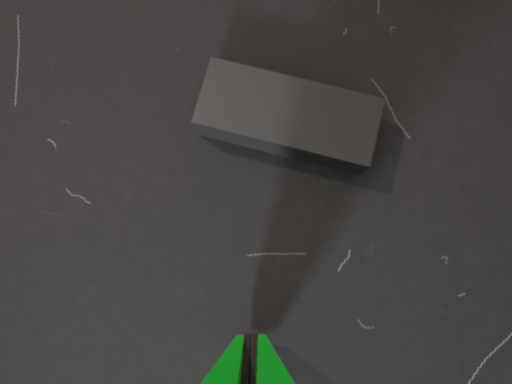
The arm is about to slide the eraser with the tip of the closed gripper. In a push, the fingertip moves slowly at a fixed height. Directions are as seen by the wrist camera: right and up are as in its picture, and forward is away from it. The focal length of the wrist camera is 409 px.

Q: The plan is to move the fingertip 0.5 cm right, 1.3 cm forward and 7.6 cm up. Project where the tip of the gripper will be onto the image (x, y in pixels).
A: [266, 106]

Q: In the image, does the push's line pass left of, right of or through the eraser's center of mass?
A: Left of it

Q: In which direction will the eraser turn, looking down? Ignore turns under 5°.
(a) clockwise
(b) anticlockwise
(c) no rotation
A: a
